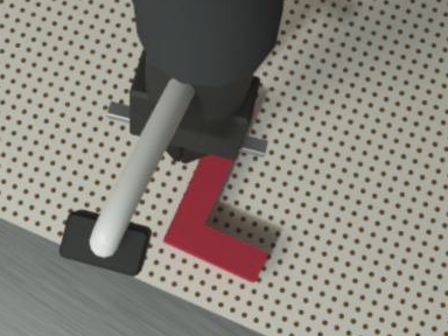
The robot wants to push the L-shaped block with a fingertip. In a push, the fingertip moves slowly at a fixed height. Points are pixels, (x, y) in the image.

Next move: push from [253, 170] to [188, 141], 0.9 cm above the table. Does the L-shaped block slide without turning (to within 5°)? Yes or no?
No
